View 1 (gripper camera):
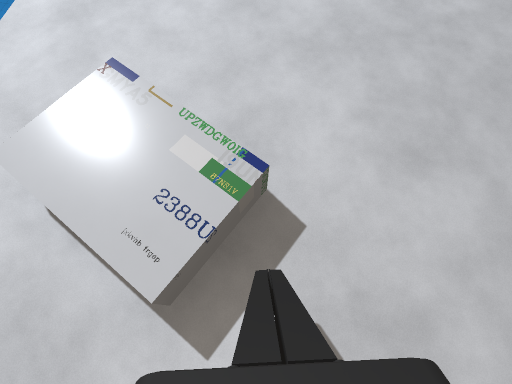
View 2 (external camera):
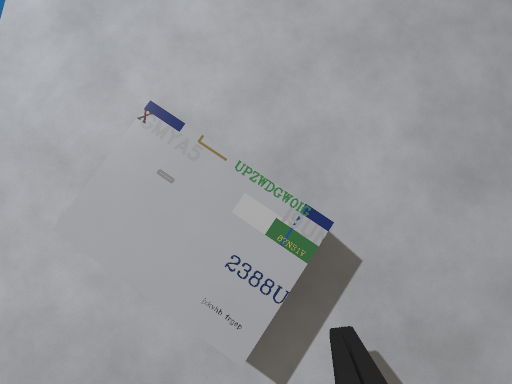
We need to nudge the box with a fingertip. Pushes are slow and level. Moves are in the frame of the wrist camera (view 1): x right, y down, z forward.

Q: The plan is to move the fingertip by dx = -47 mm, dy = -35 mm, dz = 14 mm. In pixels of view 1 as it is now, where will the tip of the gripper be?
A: [194, 213]

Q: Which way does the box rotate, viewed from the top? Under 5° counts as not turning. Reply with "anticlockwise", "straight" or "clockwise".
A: straight

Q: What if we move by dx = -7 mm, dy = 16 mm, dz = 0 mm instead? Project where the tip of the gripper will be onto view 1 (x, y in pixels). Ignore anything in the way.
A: [255, 299]

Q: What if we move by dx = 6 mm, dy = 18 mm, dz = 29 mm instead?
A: [275, 288]
